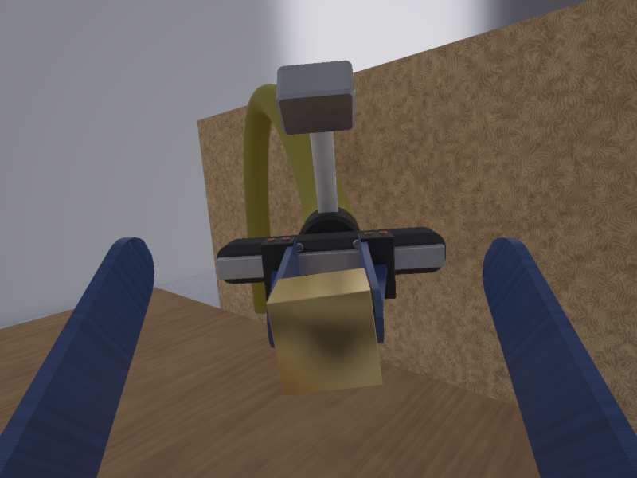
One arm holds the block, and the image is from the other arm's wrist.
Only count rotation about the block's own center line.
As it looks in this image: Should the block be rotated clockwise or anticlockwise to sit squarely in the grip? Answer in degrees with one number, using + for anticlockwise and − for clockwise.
-4
